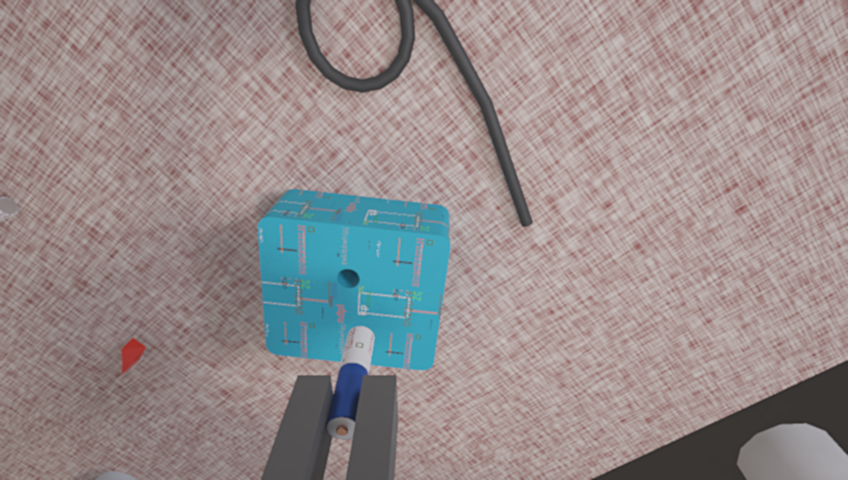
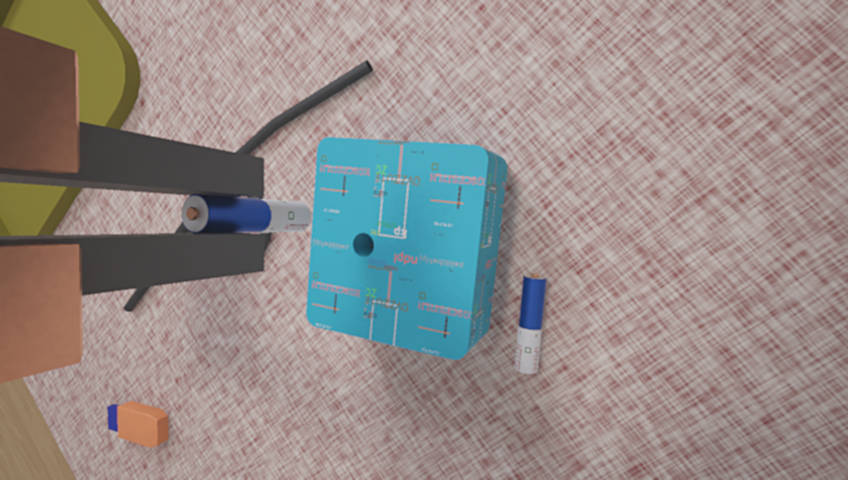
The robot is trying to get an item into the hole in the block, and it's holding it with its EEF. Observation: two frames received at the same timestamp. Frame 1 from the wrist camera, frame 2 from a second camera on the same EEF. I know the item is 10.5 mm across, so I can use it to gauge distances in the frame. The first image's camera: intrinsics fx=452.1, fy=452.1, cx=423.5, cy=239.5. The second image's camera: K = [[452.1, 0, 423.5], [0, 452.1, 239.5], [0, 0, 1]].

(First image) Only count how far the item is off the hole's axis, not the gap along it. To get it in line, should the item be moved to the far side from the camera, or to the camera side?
To the far side from the camera, 4.6 mm.
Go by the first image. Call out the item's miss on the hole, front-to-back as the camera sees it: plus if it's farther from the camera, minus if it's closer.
-4.6 mm
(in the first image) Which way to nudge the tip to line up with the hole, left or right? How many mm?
12.5 mm left
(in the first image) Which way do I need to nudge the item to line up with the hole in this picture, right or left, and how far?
Left, 12.5 mm
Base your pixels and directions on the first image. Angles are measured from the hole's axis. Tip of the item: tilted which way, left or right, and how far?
2° to the left
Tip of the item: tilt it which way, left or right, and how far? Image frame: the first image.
2° to the right
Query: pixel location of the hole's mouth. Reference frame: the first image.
(348, 278)
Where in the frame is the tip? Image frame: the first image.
(360, 336)
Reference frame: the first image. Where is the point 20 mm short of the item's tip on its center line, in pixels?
(353, 372)
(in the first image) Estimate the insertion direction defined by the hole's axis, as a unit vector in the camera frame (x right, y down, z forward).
[0.04, -0.44, 0.90]
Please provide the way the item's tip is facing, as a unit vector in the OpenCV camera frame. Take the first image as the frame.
[0.00, -0.45, 0.89]
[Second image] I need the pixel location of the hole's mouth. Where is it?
(363, 244)
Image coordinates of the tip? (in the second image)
(299, 216)
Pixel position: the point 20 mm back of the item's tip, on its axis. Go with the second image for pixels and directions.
(259, 215)
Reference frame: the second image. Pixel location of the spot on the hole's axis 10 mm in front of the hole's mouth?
(351, 246)
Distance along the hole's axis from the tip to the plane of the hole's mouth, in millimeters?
43.9 mm
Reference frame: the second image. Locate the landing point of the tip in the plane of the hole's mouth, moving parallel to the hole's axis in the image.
(362, 214)
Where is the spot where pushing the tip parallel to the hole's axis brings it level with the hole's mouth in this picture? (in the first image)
(376, 278)
